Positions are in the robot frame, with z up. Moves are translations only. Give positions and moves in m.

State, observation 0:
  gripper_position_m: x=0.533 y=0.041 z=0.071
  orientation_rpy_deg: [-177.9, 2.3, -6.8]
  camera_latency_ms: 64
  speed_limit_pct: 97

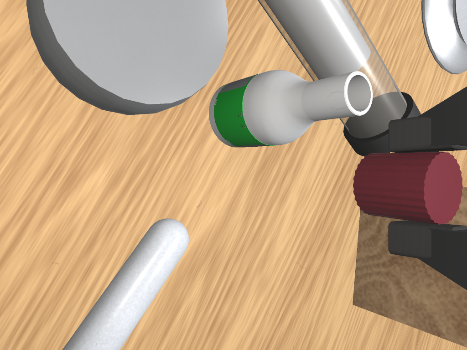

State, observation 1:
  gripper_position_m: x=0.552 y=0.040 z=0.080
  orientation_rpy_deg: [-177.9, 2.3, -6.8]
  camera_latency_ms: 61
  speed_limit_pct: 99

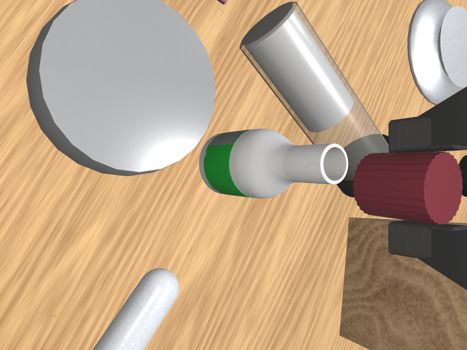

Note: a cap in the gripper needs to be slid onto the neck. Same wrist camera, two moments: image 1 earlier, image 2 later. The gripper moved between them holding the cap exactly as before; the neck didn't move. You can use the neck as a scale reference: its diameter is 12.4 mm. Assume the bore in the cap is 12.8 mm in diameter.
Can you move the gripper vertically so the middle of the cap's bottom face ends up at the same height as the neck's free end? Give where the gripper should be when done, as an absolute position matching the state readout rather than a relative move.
x=0.552 y=0.040 z=0.069

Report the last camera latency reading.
61 ms
